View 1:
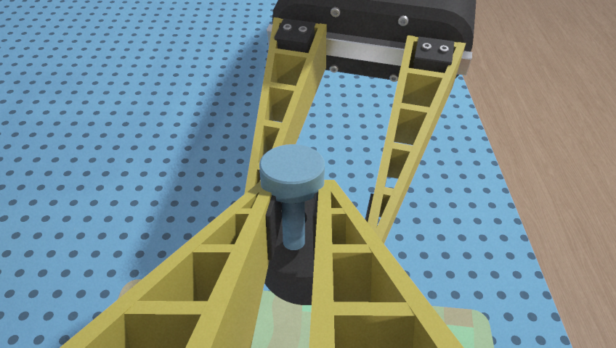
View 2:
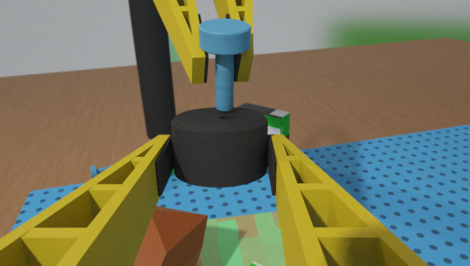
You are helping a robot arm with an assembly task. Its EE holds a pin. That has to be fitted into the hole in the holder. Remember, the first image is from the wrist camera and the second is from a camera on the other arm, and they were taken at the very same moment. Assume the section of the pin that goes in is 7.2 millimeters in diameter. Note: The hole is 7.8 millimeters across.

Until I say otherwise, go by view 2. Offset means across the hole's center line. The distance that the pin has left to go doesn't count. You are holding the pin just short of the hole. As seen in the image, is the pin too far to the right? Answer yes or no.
No
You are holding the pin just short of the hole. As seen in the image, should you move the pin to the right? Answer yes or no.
Yes
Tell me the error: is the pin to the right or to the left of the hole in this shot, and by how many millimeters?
To the left, 1.8 millimeters
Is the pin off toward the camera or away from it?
away
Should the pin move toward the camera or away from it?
toward
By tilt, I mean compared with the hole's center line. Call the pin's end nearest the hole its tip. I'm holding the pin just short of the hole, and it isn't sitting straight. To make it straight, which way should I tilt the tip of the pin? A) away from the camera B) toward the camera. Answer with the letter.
B
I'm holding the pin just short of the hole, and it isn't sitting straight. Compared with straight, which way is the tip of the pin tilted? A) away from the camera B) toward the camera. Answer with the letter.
A
